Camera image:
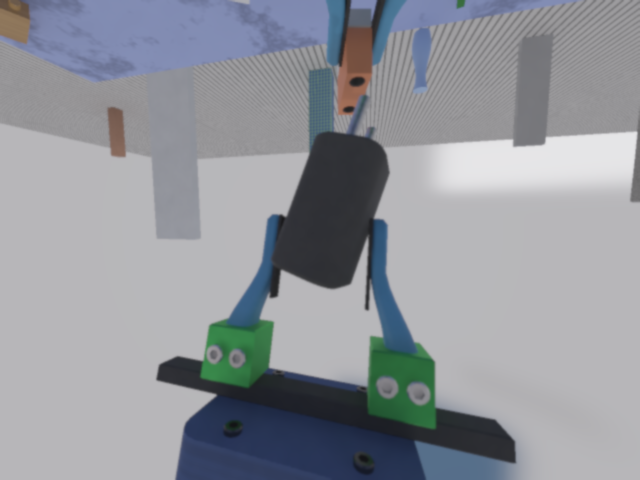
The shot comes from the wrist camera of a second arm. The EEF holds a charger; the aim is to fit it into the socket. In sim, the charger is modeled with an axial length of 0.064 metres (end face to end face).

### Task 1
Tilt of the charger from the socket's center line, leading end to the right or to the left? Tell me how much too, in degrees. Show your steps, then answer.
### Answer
Leading end at (369, 114)
50 mm back along its center line: (324, 239)
If it were straight, that would be at (372, 248)
The difference has a component of 46.8 px to the left
At about 2.75 px/mm, that's 46.8 / 2.75 = 17.0 mm
Its back end leans asin(17.0 / 50) = 20° that way, so its leading end points to the right
So: Right, 20 degrees

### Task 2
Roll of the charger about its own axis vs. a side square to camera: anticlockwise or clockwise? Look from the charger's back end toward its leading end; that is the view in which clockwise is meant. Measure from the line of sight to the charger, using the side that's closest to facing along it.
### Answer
Anticlockwise

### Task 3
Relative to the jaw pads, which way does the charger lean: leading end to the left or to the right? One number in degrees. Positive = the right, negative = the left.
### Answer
+16

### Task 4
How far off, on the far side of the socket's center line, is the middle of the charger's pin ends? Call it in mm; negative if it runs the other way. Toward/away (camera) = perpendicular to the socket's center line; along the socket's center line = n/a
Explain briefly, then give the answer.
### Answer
Leading end at (369, 114), socket at (352, 97)
Gap along the axis ≈ 11.8 mm
Pushed straight in, it lands at (368, 84)
Its miss has a component of 10.6 px nearer to the camera
Scale that way ≈ 1.54 px/mm
Offset = 10.6 / 1.54 = 6.9 mm
So: -6.9

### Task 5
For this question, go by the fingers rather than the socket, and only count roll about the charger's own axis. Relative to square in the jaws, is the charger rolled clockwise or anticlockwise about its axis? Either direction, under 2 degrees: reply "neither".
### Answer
Anticlockwise

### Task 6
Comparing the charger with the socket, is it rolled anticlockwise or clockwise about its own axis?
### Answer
Anticlockwise

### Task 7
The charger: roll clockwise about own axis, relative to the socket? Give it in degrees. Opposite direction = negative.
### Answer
-23

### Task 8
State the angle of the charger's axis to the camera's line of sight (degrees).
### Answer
60 degrees

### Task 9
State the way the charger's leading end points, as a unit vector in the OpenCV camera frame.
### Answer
[0.34, -0.94, 0.04]

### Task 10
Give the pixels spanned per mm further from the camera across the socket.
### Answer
1.4

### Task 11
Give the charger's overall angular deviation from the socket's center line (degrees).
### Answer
20 degrees
